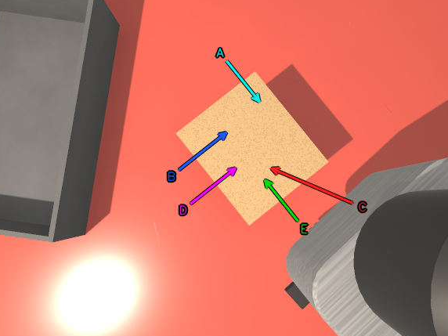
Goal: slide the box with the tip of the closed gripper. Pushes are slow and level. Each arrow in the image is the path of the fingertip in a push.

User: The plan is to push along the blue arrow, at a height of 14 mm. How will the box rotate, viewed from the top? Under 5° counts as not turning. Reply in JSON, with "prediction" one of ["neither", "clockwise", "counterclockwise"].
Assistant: {"prediction": "clockwise"}
